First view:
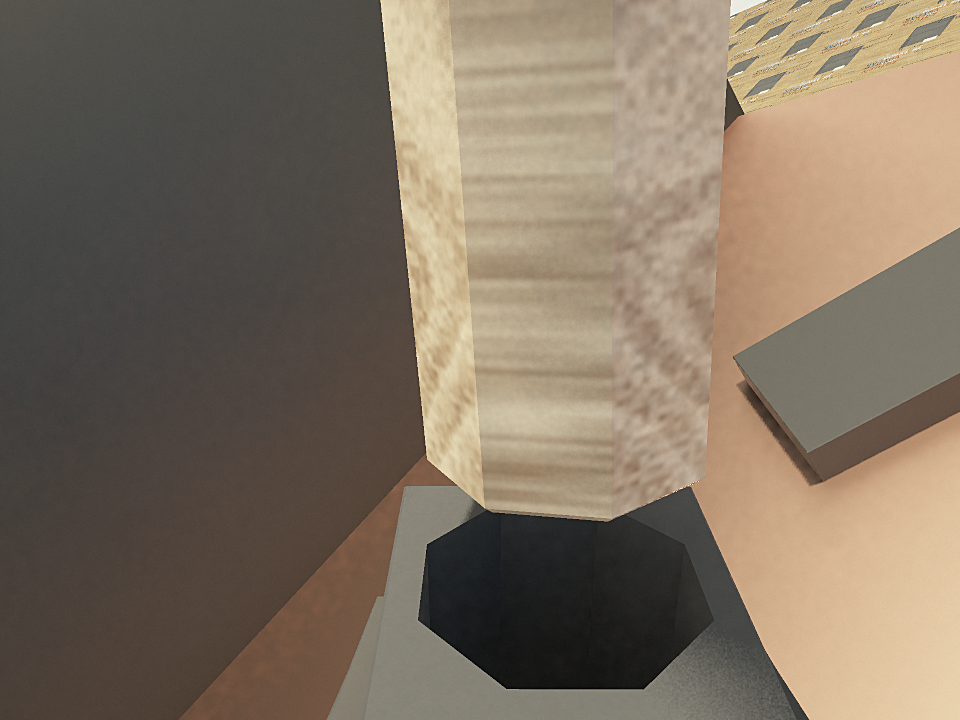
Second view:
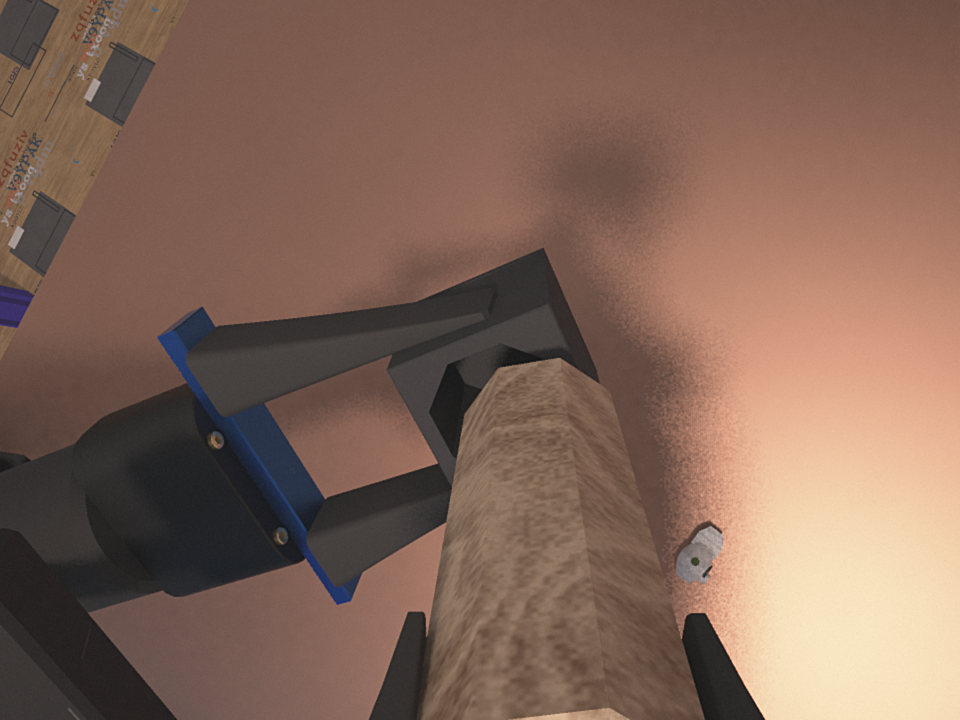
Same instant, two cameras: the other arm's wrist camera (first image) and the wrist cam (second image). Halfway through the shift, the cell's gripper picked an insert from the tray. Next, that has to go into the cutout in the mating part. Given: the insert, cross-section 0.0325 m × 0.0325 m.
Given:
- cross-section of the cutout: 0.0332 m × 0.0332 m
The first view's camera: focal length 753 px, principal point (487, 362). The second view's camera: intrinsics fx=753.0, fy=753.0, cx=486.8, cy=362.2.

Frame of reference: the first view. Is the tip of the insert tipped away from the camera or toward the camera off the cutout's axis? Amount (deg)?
1° toward
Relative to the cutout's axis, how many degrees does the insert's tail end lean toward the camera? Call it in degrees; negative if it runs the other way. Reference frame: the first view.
-1
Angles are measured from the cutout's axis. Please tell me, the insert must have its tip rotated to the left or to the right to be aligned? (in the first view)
To the left.
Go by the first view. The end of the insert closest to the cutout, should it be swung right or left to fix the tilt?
It should be swung left.
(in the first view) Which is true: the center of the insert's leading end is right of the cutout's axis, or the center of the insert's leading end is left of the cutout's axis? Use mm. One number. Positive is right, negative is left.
0.1
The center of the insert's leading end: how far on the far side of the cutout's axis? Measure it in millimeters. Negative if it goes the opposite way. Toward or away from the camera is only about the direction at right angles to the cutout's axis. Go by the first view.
9.4
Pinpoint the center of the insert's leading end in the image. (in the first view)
(567, 449)
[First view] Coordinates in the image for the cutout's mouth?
(560, 579)
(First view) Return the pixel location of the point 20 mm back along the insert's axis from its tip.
(564, 296)
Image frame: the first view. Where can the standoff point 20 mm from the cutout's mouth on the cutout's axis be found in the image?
(567, 433)
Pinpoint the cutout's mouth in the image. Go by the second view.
(502, 411)
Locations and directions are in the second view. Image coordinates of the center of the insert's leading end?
(541, 427)
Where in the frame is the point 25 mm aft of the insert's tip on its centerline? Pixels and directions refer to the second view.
(544, 482)
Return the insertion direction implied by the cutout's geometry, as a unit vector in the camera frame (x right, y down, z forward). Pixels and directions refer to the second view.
[0.04, -0.41, 0.91]
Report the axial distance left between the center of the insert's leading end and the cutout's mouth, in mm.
12.5
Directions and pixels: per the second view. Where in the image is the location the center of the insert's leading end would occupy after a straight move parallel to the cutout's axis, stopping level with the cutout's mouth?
(540, 402)
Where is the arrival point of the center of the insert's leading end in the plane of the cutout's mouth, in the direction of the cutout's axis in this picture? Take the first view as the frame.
(563, 532)
